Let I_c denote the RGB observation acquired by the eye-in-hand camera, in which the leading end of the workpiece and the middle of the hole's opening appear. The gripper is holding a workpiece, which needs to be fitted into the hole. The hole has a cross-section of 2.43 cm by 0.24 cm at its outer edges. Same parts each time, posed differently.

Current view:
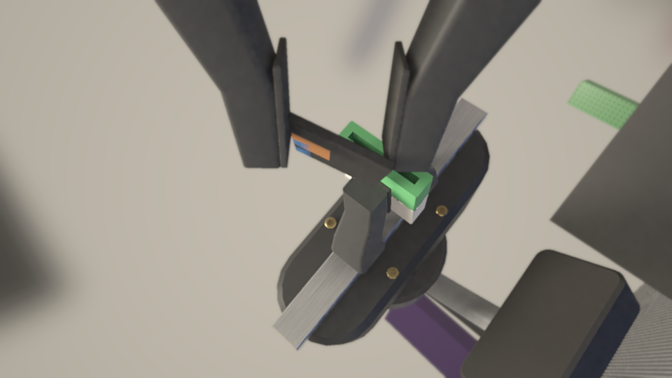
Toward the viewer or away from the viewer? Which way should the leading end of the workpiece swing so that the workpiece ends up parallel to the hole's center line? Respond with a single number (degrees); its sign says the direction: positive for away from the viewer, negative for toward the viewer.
-15

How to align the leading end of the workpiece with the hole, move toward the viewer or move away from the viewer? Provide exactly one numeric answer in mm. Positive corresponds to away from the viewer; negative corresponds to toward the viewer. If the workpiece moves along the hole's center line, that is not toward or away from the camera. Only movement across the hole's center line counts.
1

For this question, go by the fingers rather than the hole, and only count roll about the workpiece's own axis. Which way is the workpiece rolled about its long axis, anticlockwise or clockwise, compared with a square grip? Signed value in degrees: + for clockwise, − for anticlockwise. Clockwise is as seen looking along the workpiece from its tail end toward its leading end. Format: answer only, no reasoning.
25

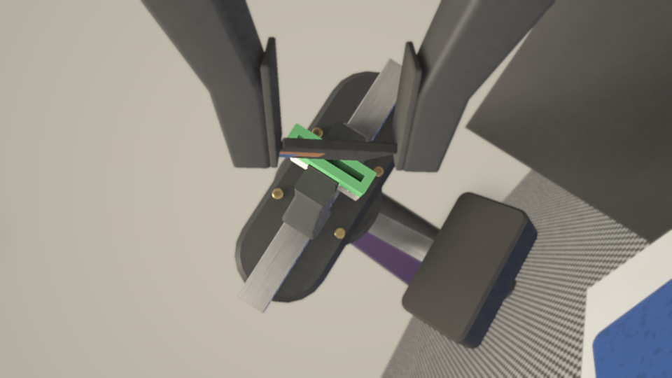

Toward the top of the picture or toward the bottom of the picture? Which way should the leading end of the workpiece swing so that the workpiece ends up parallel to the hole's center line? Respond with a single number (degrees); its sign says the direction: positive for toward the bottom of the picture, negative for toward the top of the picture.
6

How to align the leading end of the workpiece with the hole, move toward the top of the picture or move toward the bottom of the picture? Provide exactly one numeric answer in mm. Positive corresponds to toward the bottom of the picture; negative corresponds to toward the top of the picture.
-1

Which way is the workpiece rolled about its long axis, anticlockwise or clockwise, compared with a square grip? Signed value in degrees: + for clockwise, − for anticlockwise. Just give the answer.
0

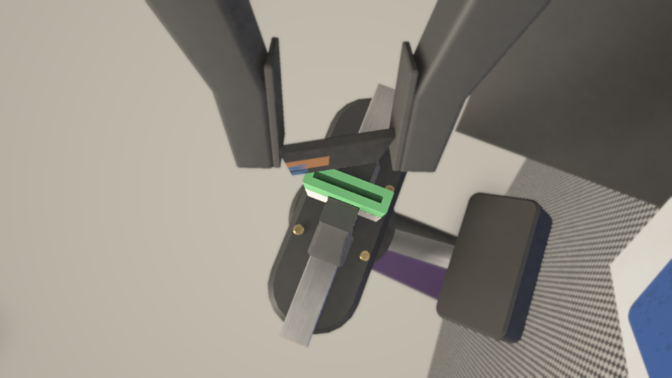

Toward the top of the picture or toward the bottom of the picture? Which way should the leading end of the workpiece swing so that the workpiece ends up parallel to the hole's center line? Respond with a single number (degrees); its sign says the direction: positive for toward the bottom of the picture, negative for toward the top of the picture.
4

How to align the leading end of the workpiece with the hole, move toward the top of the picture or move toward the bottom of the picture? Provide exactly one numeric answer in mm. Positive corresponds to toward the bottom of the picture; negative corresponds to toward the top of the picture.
3

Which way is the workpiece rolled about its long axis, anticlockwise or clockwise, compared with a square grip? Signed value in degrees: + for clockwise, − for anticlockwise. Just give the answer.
-10

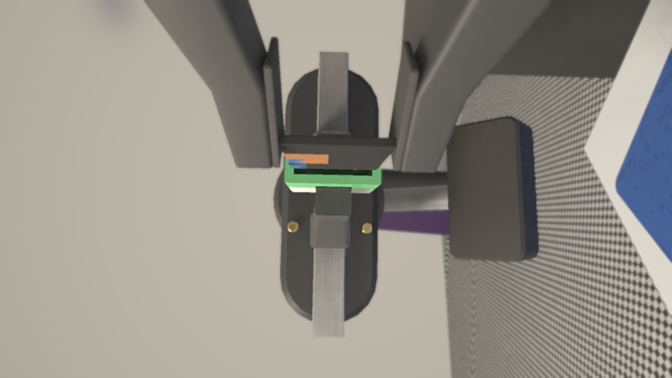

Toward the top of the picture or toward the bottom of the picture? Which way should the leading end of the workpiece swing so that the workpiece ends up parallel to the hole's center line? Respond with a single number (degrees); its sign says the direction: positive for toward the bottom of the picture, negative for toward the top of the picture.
0

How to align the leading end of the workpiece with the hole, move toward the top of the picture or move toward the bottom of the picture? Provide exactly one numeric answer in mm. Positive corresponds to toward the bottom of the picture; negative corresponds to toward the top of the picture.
0

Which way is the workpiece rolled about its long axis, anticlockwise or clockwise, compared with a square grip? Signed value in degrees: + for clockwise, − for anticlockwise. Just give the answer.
0

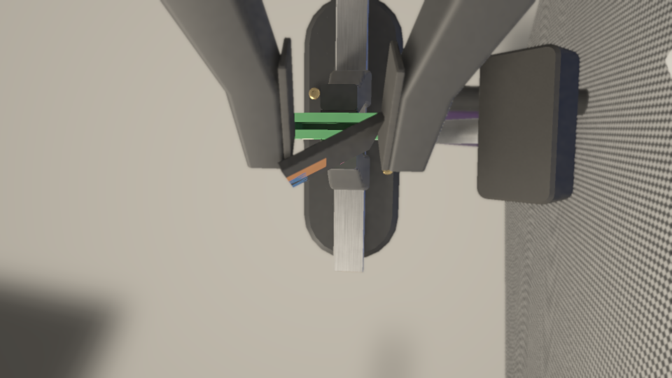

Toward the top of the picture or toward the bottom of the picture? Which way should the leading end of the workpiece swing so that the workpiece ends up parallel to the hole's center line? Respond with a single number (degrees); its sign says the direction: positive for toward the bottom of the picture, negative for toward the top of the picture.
-12

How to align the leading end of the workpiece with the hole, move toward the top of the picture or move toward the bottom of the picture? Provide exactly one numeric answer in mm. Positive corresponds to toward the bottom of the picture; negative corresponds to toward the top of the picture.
-11

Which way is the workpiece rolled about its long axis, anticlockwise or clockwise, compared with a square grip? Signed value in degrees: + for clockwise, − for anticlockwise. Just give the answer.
-28

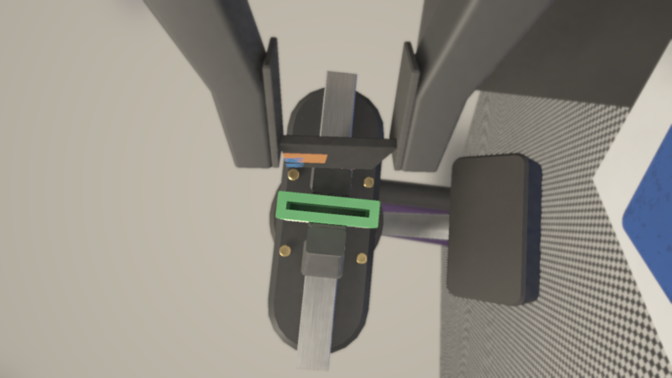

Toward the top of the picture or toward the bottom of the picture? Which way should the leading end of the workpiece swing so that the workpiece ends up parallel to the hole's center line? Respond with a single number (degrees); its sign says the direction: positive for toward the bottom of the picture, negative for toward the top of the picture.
0

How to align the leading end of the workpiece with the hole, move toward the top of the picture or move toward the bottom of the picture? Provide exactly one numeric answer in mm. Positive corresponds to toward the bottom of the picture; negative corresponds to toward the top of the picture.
12

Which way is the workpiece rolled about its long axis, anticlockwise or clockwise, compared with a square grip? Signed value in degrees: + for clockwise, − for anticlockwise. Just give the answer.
0

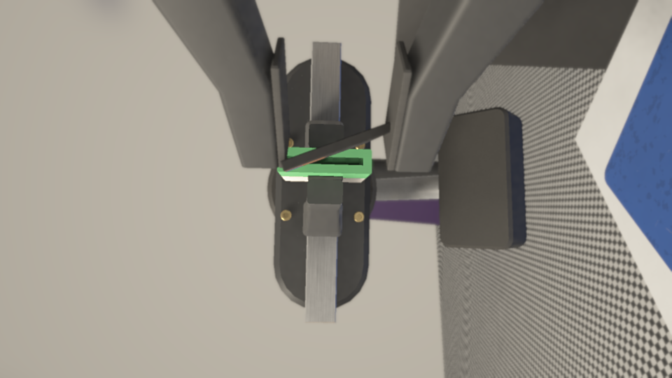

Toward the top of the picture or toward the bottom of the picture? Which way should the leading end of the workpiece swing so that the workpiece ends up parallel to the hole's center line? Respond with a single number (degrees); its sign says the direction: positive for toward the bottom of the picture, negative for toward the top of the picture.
6

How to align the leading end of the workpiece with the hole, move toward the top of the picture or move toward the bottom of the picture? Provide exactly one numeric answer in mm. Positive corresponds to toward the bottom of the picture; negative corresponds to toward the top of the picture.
0

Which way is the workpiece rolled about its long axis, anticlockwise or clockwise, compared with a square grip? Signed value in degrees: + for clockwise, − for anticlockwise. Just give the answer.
-21

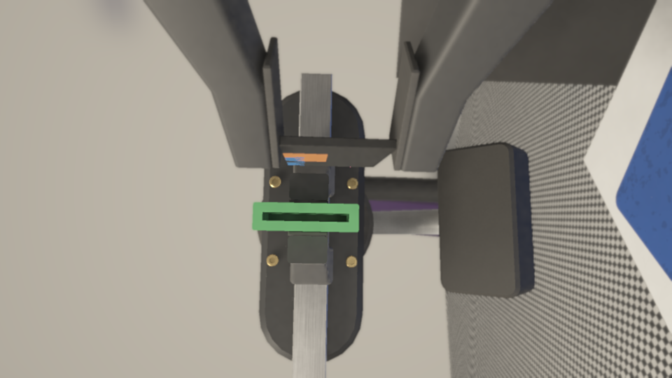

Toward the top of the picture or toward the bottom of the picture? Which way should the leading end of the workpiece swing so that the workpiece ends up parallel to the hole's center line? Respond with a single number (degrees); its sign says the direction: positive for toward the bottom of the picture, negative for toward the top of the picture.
2

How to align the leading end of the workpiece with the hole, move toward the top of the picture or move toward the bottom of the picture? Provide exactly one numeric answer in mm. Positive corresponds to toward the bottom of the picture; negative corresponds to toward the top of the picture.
15

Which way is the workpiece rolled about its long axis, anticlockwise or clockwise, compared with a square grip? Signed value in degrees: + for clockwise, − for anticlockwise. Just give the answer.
0
